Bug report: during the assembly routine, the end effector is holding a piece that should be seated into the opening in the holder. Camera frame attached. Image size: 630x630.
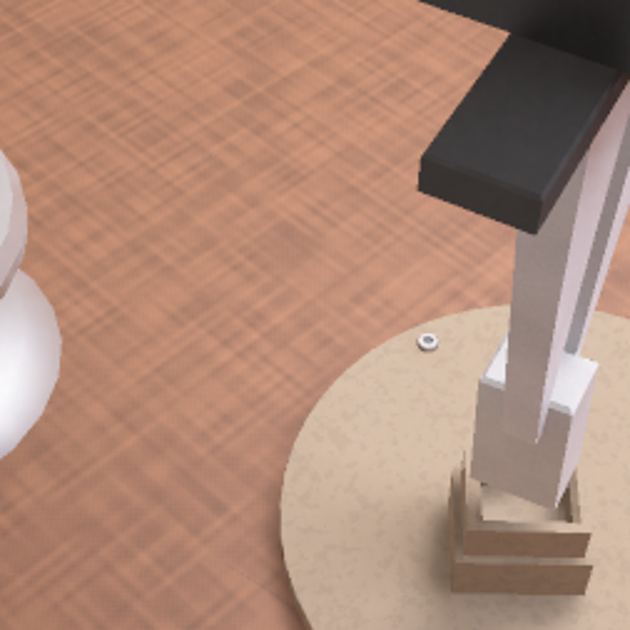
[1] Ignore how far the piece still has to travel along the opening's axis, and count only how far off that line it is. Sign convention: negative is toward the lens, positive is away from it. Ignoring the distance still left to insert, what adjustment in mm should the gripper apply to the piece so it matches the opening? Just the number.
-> 5

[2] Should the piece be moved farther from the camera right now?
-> Yes

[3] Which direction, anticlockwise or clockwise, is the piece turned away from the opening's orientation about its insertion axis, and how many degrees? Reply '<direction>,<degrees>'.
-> clockwise,25.6

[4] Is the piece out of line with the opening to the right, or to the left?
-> left

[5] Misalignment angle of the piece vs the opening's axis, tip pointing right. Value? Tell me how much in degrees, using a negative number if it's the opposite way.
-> 1.7
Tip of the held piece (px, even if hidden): (524, 471)
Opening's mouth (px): (526, 489)
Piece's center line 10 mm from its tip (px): (528, 445)
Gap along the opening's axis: 14 mm
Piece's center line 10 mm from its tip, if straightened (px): (529, 445)
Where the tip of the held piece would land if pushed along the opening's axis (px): (517, 506)
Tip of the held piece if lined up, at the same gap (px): (533, 454)
